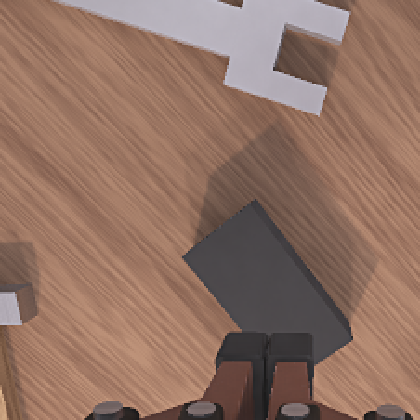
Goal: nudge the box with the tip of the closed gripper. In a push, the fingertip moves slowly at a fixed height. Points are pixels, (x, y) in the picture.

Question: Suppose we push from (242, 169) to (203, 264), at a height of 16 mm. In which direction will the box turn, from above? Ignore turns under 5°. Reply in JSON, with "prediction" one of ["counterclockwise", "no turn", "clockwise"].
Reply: {"prediction": "counterclockwise"}
